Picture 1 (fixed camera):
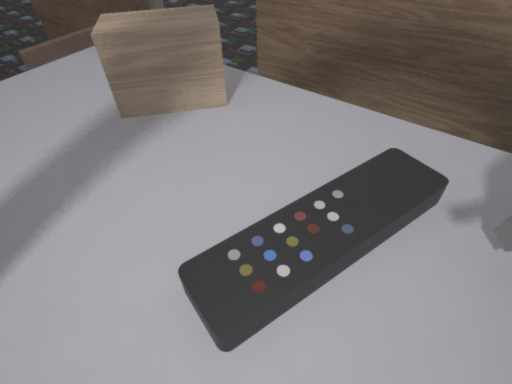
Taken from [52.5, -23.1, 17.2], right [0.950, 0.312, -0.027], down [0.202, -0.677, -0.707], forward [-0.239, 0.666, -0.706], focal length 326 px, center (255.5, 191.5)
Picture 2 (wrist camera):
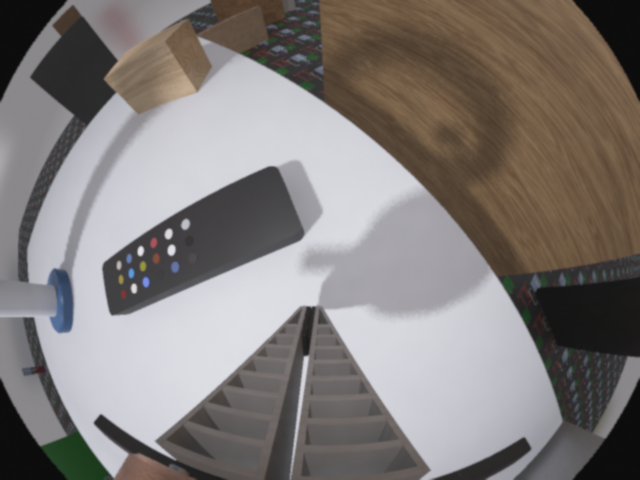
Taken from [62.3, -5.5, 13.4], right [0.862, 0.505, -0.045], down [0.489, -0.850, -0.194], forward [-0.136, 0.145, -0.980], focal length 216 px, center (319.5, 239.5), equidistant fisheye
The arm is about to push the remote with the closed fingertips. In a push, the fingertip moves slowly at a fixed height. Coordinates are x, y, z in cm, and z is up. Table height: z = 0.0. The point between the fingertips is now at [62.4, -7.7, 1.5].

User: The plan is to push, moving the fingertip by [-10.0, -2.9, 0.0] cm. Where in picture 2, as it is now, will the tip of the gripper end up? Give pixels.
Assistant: [167, 265]

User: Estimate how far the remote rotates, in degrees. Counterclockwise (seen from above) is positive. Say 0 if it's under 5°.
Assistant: 0
